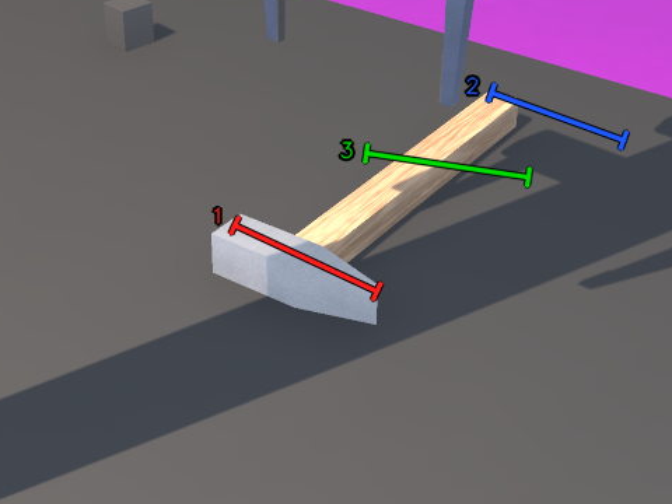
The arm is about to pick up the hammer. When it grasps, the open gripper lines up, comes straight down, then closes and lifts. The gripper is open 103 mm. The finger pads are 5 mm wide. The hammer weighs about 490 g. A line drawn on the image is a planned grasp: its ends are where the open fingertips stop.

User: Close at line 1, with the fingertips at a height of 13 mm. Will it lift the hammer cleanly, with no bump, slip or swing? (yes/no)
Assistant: yes
